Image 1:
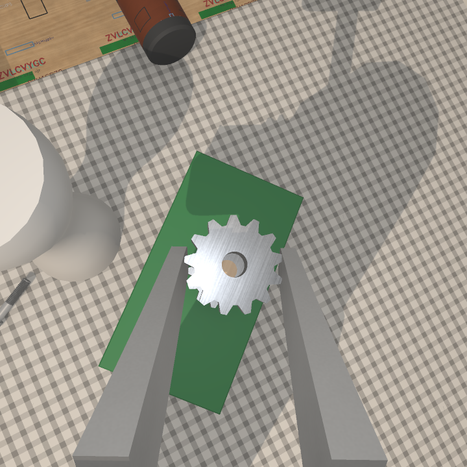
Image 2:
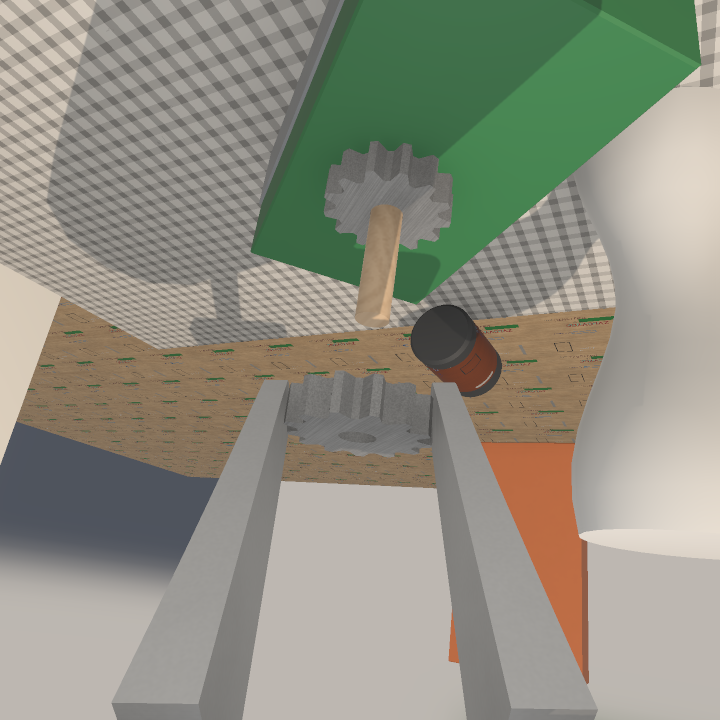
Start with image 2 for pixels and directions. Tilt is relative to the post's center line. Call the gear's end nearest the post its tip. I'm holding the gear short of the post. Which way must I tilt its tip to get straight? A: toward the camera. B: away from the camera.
A

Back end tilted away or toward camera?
toward

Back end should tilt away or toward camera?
away
